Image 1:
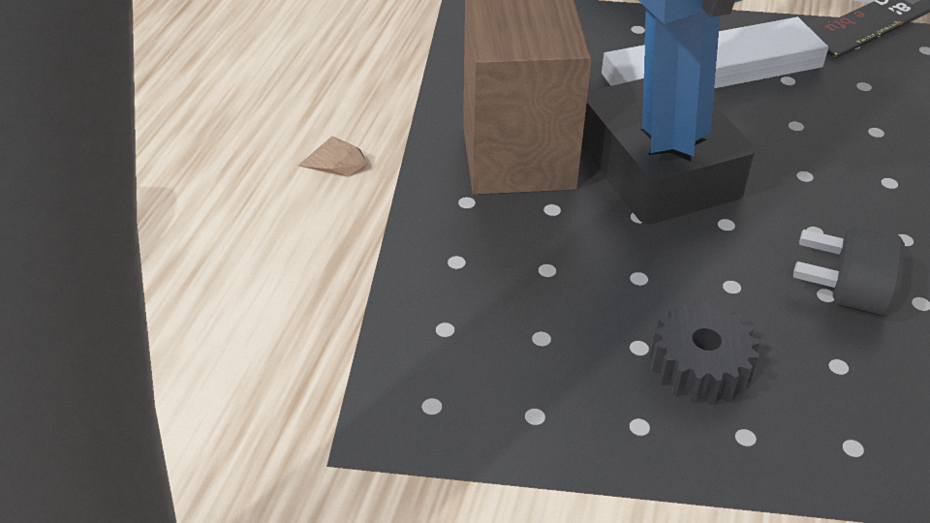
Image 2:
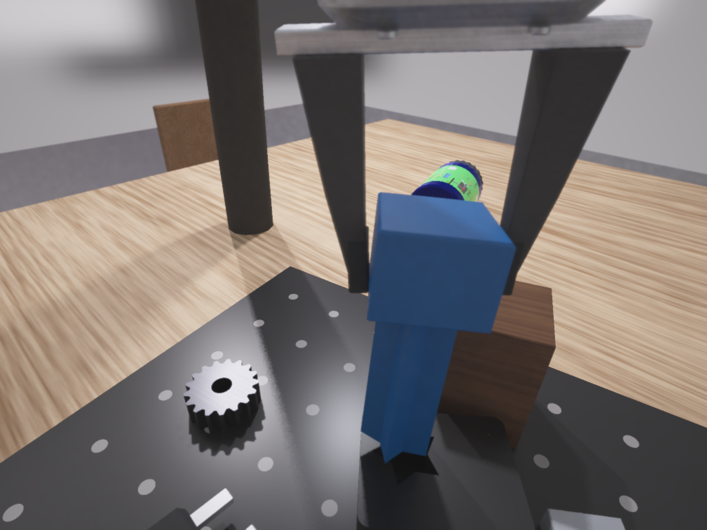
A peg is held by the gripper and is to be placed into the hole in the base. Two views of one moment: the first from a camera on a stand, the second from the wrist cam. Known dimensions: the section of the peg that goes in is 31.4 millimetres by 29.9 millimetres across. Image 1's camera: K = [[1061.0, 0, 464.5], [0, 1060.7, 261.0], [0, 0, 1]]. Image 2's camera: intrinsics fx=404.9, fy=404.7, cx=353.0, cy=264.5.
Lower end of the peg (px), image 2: (395, 435)
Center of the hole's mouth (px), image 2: (407, 453)
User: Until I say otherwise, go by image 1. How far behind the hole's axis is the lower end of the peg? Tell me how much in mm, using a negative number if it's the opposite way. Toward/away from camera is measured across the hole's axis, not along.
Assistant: -7.2
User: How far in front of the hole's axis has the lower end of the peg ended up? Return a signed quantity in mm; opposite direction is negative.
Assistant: 7.2
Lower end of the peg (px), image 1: (675, 136)
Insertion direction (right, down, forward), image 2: [-0.03, 0.85, 0.53]
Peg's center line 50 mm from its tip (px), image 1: (680, 43)
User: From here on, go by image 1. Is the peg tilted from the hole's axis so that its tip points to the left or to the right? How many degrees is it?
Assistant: Right, 6 degrees
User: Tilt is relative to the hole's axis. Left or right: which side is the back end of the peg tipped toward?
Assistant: Left
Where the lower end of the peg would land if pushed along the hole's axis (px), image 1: (672, 150)
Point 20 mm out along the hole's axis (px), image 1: (679, 106)
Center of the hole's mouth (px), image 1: (672, 140)
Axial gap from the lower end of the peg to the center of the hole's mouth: 7.9 mm
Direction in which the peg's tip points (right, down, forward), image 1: [0.09, 0.72, 0.69]
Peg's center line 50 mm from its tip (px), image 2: (411, 350)
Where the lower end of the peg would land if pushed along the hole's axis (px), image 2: (394, 445)
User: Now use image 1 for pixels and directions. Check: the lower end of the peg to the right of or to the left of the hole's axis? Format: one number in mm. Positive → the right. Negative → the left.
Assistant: 0.9
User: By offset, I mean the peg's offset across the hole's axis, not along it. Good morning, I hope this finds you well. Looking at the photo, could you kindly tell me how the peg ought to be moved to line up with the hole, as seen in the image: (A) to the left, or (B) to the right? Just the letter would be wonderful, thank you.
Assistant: A
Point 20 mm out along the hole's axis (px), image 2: (411, 426)
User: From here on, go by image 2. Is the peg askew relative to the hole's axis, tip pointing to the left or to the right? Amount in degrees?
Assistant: Left, 2 degrees
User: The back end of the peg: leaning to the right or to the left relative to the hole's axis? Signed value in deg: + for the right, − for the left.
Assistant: 2
